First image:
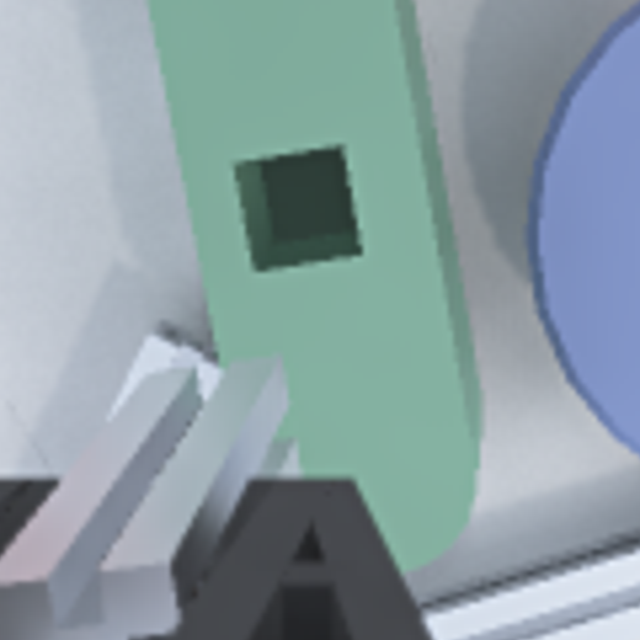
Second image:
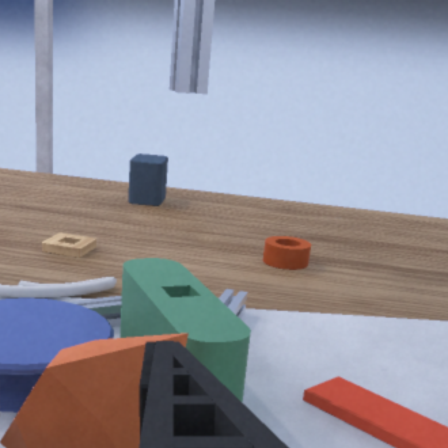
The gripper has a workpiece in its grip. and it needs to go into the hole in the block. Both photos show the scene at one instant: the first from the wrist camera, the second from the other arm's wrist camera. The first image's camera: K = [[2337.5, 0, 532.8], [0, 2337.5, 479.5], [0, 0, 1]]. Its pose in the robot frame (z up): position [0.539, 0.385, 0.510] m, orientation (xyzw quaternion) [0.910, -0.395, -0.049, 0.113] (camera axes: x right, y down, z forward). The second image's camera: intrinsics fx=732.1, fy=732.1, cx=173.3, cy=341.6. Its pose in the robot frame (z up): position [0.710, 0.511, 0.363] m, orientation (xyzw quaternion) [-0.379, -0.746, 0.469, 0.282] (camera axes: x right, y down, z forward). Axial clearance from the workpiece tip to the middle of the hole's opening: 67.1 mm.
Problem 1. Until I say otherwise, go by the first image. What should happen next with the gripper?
Shift the workpiece 1 mm left and 7 mm up in the image. Then guide it straight in.
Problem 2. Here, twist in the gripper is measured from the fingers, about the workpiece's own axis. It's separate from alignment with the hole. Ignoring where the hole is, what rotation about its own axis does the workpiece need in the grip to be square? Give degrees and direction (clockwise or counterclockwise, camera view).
8° clockwise
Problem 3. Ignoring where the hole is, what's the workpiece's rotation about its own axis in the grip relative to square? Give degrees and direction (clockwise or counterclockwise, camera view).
8° counterclockwise
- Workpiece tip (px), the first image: (225, 429)
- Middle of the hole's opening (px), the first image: (298, 209)
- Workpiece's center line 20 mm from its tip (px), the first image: (186, 498)
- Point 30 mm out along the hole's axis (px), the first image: (264, 254)
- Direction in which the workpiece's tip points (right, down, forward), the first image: [0.00, -0.24, 0.97]
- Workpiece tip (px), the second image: (188, 91)
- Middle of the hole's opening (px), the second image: (180, 291)
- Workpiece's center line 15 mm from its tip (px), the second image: (191, 42)
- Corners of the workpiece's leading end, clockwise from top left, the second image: (169, 89), (197, 91), (207, 94), (178, 92)
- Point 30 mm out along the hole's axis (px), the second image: (186, 208)
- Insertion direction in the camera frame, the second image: [-0.07, 0.91, 0.40]
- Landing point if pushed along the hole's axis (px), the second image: (174, 284)
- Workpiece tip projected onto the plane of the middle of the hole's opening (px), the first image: (309, 281)
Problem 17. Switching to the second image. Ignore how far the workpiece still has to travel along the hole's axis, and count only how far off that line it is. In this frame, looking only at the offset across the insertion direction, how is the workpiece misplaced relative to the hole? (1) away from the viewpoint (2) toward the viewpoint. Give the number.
1
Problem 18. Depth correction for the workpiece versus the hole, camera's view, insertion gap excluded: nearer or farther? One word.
nearer
